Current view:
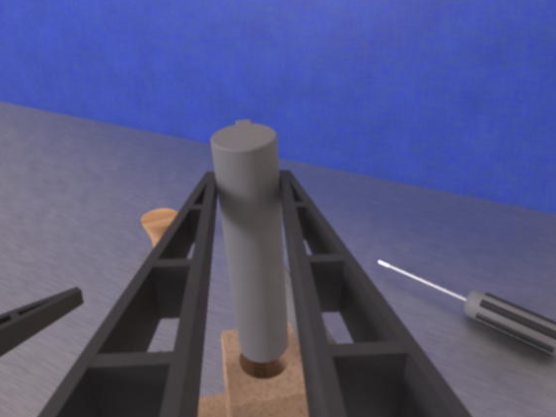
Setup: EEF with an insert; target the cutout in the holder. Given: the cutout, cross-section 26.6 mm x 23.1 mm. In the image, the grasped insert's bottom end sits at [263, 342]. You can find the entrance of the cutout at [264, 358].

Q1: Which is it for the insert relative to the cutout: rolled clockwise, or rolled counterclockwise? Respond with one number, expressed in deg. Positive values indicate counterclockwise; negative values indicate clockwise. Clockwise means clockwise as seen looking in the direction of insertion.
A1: -9
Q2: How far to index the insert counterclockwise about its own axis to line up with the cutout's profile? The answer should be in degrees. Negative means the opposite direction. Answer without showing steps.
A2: +9
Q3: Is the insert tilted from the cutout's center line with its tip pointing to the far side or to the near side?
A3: Far side
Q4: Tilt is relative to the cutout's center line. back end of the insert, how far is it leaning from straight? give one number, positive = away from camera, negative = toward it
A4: -4°
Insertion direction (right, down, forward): [-0.01, 0.90, 0.44]
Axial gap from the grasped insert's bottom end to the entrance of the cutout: 0.010 m
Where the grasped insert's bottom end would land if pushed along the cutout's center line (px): [264, 358]
